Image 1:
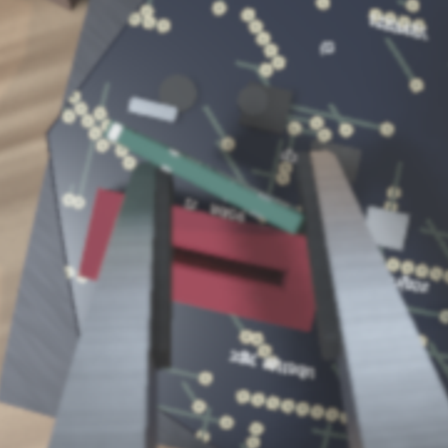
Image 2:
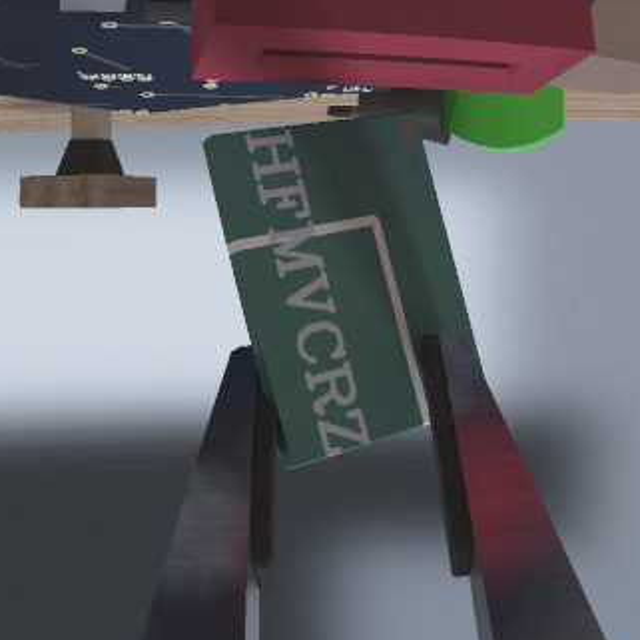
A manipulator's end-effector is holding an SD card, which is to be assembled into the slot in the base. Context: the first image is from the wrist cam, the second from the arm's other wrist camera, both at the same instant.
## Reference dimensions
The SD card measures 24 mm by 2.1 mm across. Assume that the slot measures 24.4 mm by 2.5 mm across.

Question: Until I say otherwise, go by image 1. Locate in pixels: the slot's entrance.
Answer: (202, 260)

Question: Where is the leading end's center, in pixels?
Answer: (251, 194)

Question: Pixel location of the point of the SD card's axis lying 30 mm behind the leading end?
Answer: (202, 176)

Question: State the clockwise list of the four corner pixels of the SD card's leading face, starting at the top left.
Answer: (183, 152), (329, 224), (323, 238), (177, 165)

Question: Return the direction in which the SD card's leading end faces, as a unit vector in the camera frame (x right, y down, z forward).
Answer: [0.14, 0.18, 0.97]

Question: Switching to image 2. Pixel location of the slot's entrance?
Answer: (393, 62)

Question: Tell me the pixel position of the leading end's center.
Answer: (313, 124)

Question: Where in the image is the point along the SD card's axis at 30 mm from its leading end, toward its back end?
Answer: (388, 415)

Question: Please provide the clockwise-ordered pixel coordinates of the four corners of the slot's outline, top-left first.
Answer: (266, 51), (517, 66), (506, 74), (260, 61)

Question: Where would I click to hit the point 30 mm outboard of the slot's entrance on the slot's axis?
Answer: (414, 389)

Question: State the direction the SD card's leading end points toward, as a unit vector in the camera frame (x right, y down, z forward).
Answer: [-0.25, -0.97, 0.05]

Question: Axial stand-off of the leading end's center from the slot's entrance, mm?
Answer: 2.9 mm

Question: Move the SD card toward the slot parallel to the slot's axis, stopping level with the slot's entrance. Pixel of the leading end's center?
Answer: (312, 97)

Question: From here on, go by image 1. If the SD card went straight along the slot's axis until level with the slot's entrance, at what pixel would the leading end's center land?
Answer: (251, 194)

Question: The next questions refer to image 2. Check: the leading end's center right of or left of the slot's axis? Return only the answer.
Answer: Left

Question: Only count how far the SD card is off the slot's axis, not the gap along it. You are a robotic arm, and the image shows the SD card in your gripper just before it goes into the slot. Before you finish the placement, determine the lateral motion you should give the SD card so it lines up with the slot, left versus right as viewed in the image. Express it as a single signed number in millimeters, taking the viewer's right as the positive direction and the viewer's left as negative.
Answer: +8.0 mm

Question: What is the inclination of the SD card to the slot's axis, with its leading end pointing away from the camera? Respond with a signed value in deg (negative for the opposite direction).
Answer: -4.2

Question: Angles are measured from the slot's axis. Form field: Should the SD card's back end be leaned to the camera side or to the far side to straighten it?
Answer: The back end should be leaned 4.2° to the camera side.

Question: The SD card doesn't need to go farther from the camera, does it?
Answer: No, it doesn't.

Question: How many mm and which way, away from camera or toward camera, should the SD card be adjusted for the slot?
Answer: 9.2 mm toward the camera.

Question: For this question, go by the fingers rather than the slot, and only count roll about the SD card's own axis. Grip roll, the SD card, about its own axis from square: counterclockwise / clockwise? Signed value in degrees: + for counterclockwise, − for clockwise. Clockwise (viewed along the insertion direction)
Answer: -30.4

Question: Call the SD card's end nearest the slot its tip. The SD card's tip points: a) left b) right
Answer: a

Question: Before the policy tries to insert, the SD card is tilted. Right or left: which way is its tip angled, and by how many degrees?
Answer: Left, 11.0 degrees

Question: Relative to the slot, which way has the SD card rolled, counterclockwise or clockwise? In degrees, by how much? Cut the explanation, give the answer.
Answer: Clockwise, 13.4 deg

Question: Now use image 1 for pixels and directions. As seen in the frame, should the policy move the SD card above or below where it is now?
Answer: Below

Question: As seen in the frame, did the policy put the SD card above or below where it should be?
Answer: Above
